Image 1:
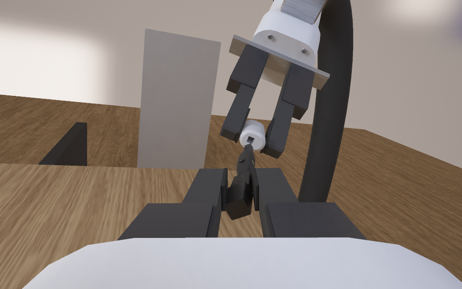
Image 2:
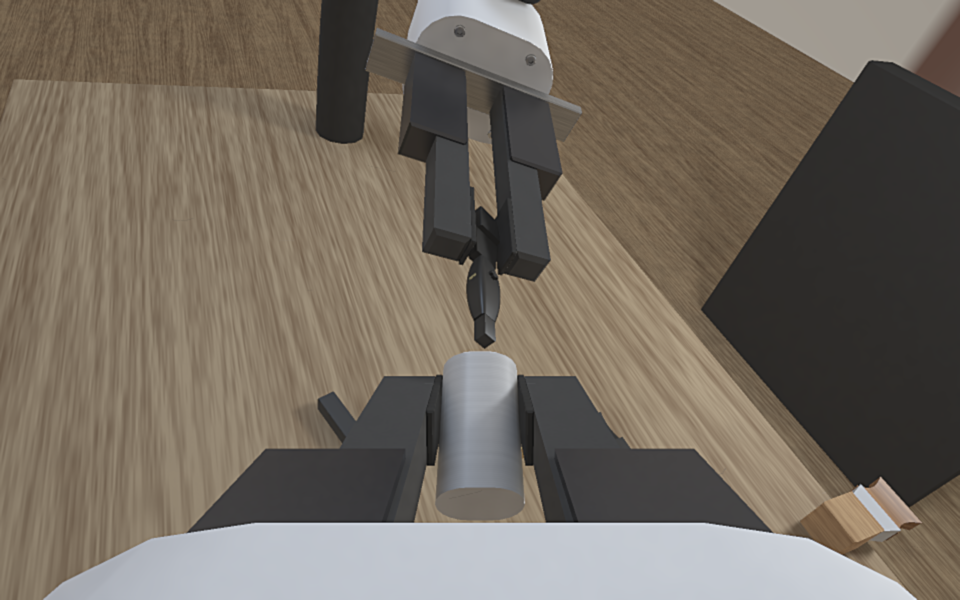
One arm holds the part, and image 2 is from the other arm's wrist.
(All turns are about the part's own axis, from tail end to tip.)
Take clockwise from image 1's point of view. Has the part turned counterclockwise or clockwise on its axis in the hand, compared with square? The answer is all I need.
counterclockwise
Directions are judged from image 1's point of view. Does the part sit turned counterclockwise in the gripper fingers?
yes
